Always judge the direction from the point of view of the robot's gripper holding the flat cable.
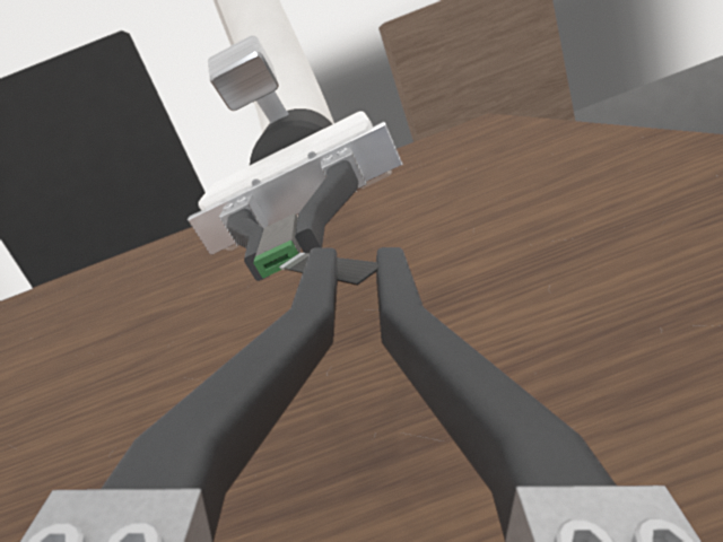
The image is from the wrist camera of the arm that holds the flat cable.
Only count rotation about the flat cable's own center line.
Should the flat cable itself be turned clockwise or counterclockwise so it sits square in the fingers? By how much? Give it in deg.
Clockwise, 30.5°

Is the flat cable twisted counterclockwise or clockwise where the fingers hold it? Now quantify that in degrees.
Counterclockwise, 30.5°
